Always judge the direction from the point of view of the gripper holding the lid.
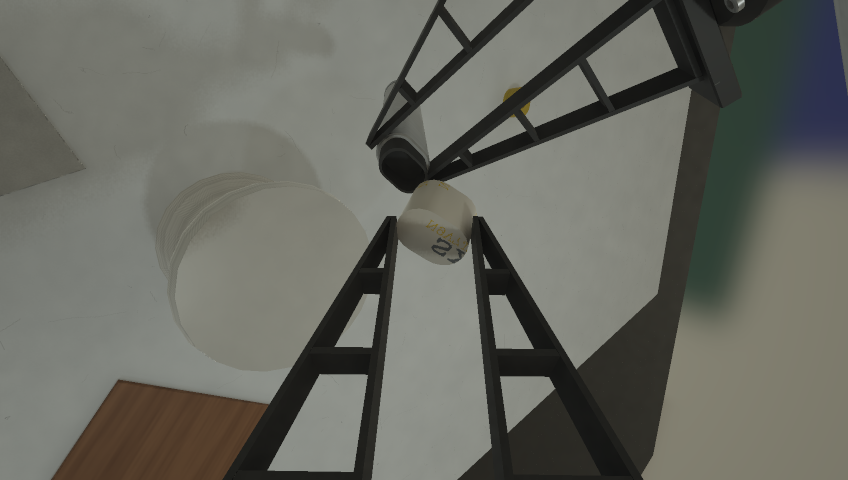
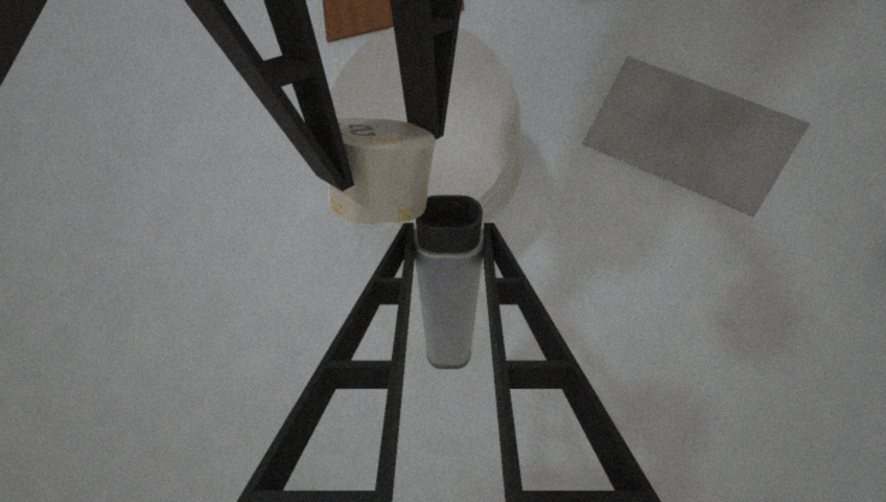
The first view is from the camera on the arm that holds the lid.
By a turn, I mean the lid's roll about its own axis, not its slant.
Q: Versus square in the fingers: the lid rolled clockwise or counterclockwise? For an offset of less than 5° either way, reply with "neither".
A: clockwise
